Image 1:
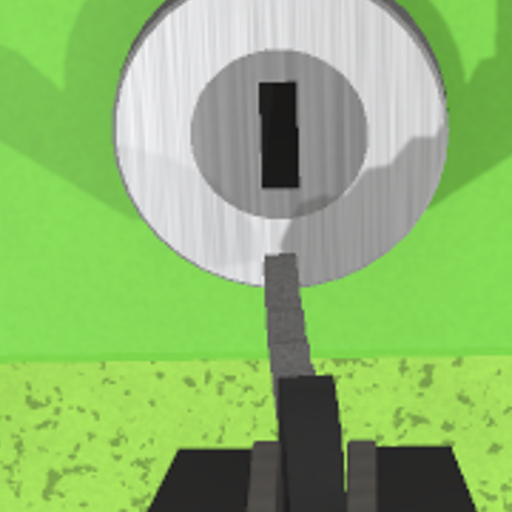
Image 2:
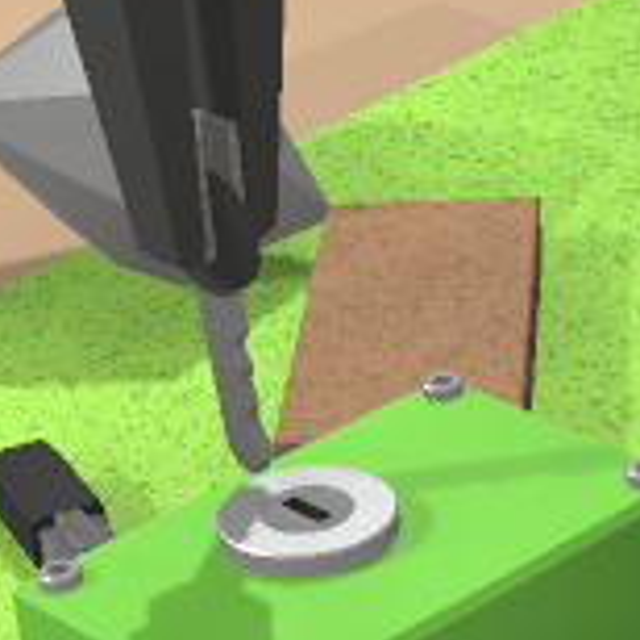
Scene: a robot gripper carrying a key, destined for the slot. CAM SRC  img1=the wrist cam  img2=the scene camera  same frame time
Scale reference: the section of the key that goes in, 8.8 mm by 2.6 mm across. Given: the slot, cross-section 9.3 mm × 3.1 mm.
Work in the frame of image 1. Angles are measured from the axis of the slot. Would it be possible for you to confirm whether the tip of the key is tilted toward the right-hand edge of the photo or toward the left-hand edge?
It is tilted toward the left-hand edge.
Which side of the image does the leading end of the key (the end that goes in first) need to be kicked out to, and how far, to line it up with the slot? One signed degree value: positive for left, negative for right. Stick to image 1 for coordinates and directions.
-5°
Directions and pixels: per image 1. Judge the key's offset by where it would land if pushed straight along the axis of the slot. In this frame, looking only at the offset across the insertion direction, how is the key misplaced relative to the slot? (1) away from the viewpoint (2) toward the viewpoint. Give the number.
1
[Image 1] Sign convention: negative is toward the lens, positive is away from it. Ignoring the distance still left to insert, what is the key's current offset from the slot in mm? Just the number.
12
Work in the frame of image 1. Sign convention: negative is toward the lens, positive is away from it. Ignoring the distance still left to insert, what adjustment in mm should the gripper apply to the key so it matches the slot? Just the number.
-12
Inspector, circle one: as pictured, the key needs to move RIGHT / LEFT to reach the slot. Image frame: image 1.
Left
